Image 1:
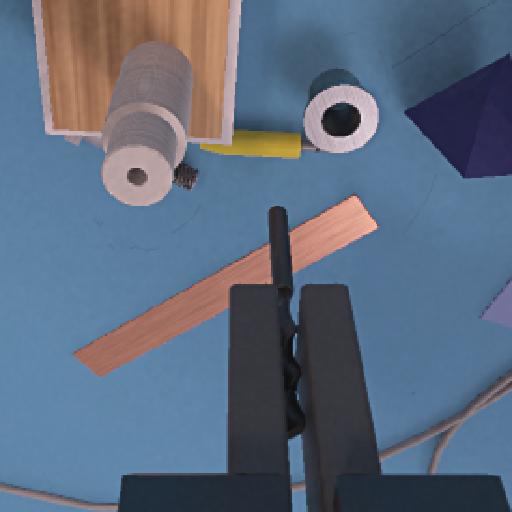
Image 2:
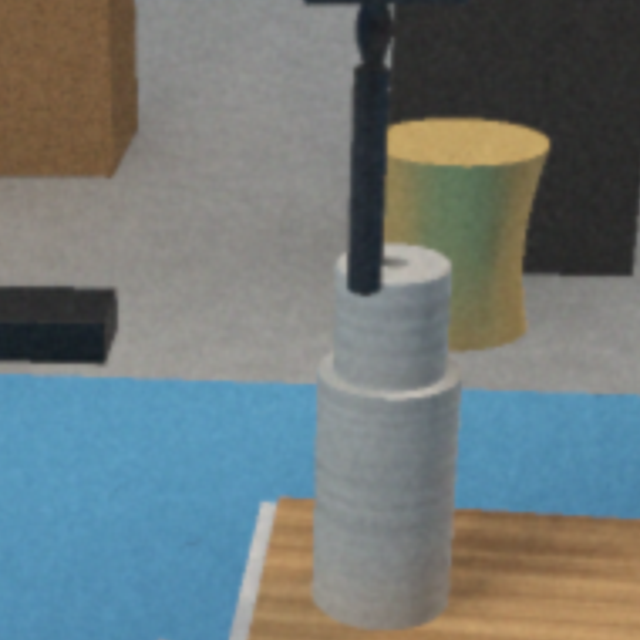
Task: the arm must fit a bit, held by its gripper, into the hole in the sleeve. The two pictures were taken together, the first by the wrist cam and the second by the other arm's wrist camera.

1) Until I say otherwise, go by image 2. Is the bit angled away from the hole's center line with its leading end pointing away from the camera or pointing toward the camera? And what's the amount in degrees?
0.0°
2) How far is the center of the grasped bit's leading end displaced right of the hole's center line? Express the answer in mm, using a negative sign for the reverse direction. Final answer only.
-3
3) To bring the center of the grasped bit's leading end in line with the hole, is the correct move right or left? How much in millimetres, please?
3 mm right
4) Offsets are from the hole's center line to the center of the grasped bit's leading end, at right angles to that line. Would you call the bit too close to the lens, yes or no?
Yes
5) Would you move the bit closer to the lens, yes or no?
No
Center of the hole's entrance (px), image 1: (136, 177)
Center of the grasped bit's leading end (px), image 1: (277, 212)
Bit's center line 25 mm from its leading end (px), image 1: (283, 295)
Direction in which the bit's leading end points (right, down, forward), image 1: [0.00, -0.62, 0.78]
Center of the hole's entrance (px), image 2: (393, 261)
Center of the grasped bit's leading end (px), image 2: (364, 291)
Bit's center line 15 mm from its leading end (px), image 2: (368, 155)
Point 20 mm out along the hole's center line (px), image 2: (400, 102)
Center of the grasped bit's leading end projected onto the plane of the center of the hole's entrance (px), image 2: (362, 345)
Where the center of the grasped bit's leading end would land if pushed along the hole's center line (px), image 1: (276, 195)
